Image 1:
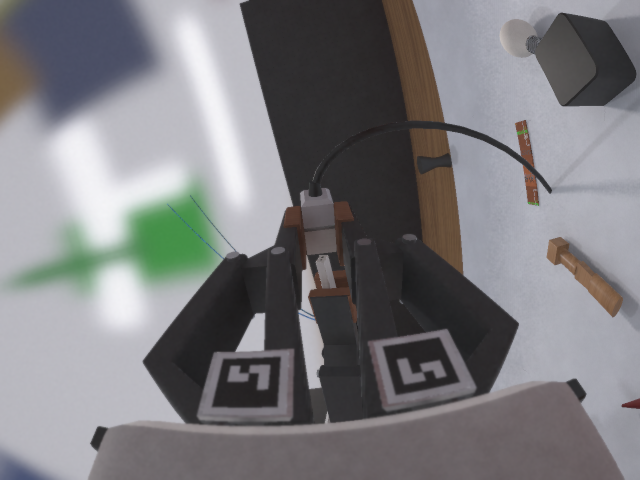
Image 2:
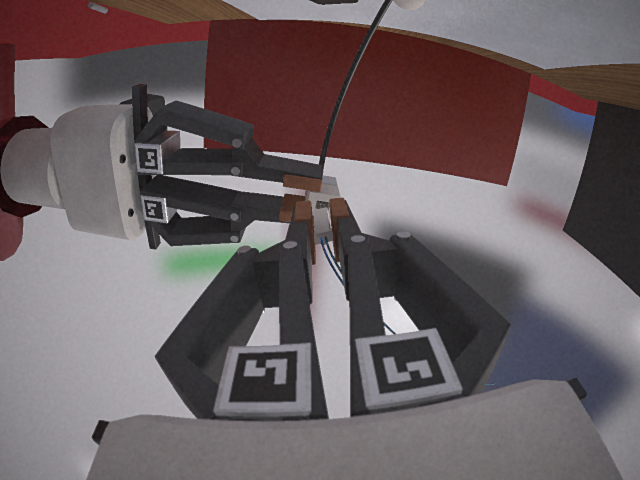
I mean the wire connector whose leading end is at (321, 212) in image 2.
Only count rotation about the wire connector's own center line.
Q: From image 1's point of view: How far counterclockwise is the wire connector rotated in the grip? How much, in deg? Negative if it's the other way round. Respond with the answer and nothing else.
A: -9
